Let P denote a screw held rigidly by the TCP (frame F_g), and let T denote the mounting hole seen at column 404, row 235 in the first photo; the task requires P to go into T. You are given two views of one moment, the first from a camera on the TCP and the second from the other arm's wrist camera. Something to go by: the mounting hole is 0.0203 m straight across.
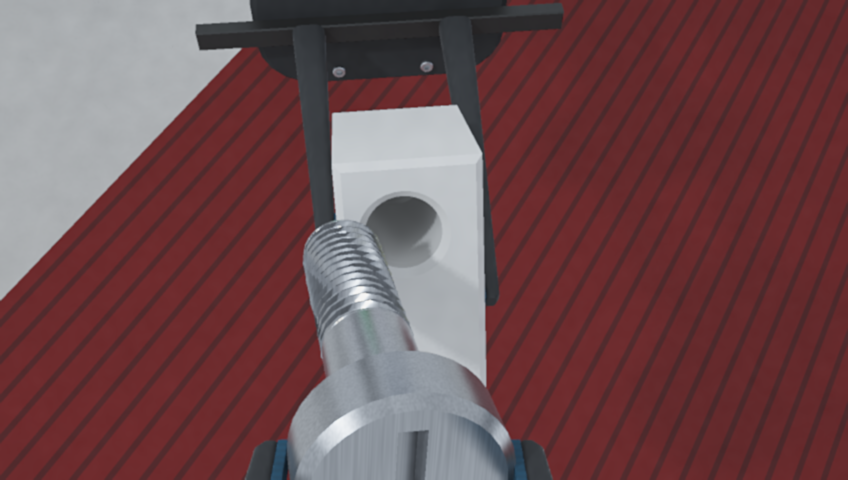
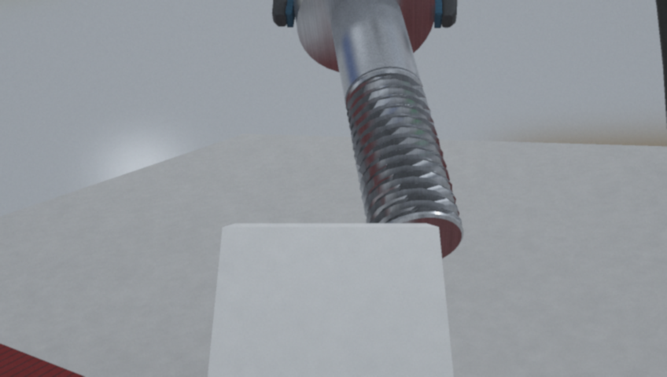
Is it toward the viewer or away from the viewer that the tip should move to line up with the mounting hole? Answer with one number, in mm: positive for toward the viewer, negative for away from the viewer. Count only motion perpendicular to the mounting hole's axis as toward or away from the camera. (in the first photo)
0.5
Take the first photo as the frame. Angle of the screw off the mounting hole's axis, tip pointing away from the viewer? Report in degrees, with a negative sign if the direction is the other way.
-5.0
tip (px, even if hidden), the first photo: [341, 253]
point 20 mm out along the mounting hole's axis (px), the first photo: [410, 267]
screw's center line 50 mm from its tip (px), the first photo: [373, 366]
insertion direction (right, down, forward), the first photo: [-0.09, -0.39, 0.92]
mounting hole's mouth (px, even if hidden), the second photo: [340, 269]
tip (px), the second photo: [418, 243]
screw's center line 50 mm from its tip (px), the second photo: [379, 79]
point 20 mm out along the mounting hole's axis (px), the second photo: [339, 186]
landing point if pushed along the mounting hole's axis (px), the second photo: [420, 271]
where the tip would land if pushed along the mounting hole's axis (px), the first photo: [341, 243]
